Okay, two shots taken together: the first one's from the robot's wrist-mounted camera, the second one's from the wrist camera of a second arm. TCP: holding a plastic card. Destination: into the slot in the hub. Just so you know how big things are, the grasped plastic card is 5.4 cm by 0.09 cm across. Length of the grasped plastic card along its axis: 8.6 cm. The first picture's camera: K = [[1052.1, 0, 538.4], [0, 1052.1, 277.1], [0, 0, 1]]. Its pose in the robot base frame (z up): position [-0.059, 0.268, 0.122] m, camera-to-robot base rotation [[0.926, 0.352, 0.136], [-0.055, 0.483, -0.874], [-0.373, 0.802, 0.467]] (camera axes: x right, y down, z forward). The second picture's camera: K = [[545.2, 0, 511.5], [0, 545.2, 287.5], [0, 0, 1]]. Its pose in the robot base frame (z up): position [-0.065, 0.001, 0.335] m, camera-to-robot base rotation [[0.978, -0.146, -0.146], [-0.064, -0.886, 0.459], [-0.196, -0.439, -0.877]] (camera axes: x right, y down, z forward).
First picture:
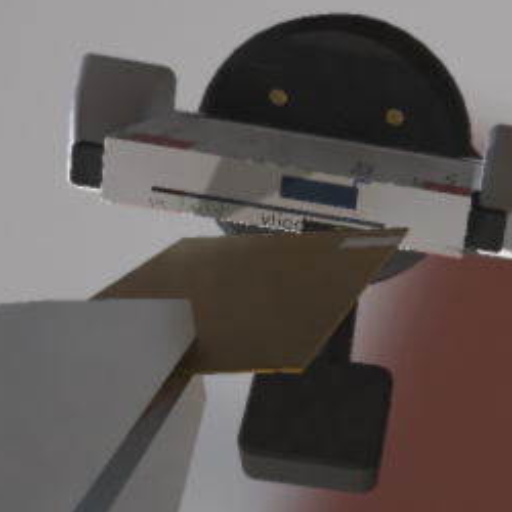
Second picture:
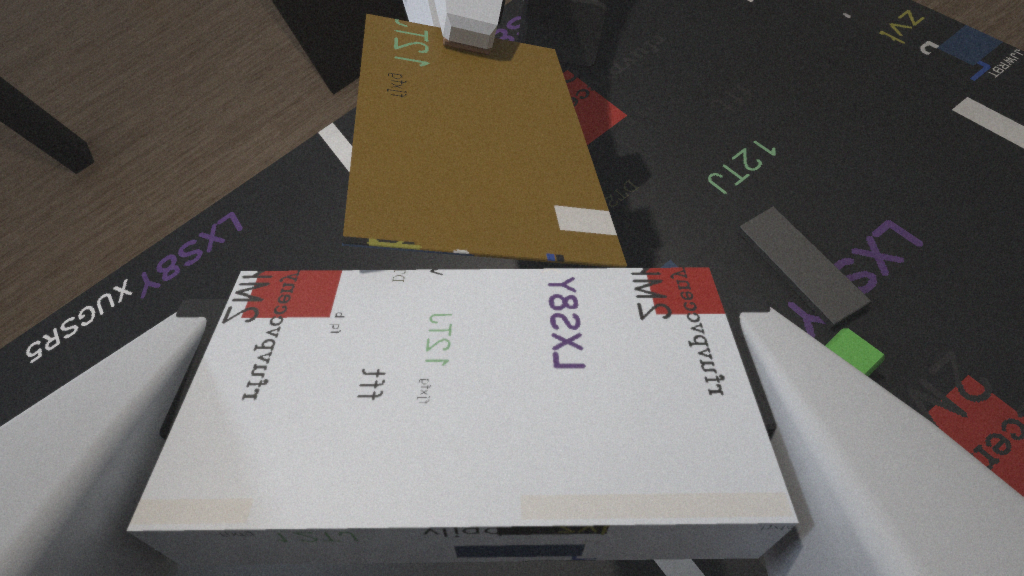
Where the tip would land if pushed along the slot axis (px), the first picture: [297, 231]
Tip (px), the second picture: [494, 256]
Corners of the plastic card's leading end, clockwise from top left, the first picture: [188, 237], [403, 227], [403, 230], [189, 240]
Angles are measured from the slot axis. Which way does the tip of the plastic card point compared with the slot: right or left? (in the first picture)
Right
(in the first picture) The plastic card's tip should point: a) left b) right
a
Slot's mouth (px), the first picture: [269, 207]
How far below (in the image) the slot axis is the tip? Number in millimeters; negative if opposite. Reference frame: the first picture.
5.7
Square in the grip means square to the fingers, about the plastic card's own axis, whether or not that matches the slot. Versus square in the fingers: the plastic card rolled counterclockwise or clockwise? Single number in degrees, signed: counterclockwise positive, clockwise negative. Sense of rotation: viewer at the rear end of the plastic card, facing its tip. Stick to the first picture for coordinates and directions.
-1
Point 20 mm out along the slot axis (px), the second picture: [461, 216]
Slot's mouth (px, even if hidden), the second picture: [456, 286]
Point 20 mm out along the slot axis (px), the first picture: [250, 225]
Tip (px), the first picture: [295, 234]
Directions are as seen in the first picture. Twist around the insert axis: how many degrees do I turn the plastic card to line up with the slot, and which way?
14°, clockwise
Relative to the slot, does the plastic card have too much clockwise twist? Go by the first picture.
No.
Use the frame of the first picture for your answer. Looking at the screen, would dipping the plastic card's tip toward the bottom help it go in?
Yes
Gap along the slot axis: 3.2 mm
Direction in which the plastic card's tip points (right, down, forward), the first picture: [0.07, -0.29, 0.95]
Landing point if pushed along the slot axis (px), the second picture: [494, 269]
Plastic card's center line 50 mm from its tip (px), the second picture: [474, 104]
